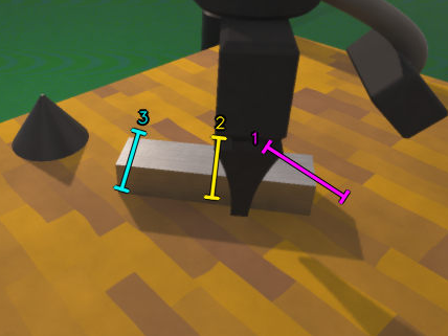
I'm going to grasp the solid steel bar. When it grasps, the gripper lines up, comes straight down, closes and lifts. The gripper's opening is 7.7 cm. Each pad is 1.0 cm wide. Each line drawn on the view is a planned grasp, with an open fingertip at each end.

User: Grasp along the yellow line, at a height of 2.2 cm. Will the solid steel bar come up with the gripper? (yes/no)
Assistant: yes
